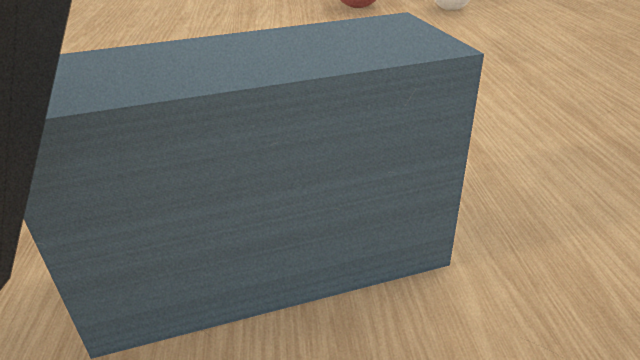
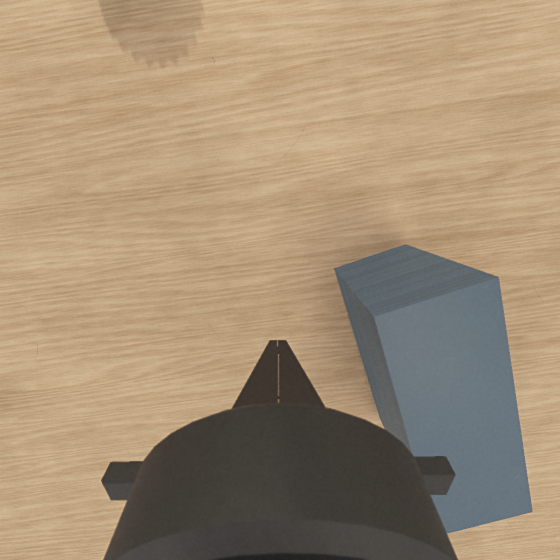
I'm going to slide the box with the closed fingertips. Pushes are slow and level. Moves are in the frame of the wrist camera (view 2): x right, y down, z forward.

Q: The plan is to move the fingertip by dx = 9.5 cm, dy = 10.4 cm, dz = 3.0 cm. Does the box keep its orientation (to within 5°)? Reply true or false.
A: false

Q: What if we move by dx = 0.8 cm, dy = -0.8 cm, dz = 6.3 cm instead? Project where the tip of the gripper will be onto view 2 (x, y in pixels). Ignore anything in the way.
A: [290, 313]

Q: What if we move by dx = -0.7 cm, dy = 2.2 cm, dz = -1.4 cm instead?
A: [261, 404]

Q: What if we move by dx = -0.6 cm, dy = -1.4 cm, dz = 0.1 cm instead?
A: [265, 316]

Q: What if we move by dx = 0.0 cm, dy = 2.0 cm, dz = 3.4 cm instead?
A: [278, 366]
